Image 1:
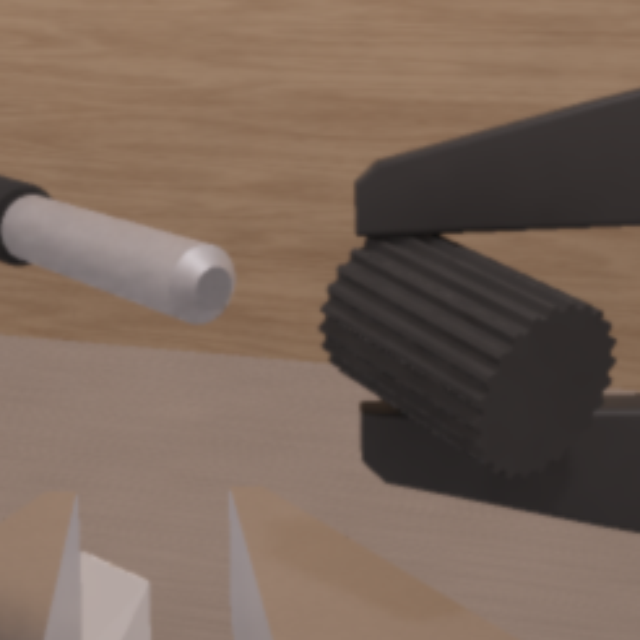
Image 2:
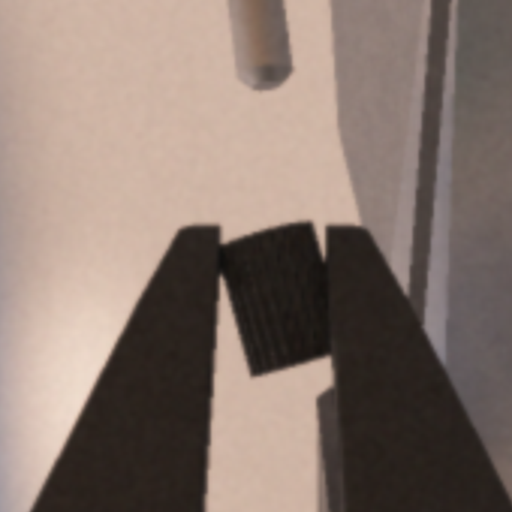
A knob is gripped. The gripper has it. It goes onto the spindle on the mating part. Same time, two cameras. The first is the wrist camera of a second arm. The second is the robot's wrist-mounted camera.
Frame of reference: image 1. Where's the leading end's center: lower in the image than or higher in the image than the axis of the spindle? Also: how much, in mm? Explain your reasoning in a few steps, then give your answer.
Leading end at (385, 302), spindle at (214, 288)
Gap along the axis ≈ 21.9 mm
Pushed straight on, it lands at (228, 256)
Its miss has a component of 34.8 px toward the top of the picture
Scale that way ≈ 10.07 px/mm
Offset = 34.8 / 10.07 = 3.5 mm
Final answer: 3.5 mm higher
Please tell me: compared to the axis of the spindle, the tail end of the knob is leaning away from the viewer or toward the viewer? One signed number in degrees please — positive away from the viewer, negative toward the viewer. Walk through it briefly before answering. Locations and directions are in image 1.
Leading end at (385, 302)
10 mm back along its center line: (468, 348)
If it were straight, that would be at (477, 328)
The difference has a component of 0.5 px toward the viewer
At about 8.17 px/mm, that's 0.5 / 8.17 = 0.1 mm
Its tail end leans asin(0.1 / 10) = 1° that way, so its leading end points away from the viewer
Final answer: -1
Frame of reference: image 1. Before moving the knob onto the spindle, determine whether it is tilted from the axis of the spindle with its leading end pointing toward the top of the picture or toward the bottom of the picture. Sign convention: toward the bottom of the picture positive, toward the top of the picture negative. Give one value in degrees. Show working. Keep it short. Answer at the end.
Leading end at (385, 302)
10 mm back along its center line: (468, 348)
If it were straight, that would be at (477, 328)
The difference has a component of 21.1 px toward the bottom of the picture
At about 12.82 px/mm, that's 21.1 / 12.82 = 1.6 mm
Its tail end leans asin(1.6 / 10) = 9° that way, so its leading end points toward the top of the picture
Final answer: -9
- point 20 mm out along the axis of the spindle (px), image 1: (353, 334)
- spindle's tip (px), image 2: (266, 86)
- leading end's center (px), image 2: (264, 235)
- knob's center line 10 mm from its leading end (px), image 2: (284, 305)
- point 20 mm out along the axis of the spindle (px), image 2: (284, 222)
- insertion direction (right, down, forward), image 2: [-0.12, -0.97, 0.23]
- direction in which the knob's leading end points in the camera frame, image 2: [-0.27, -0.95, 0.16]
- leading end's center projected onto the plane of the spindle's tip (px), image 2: (245, 85)
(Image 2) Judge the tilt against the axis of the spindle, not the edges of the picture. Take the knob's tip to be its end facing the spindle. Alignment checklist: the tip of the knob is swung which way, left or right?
left
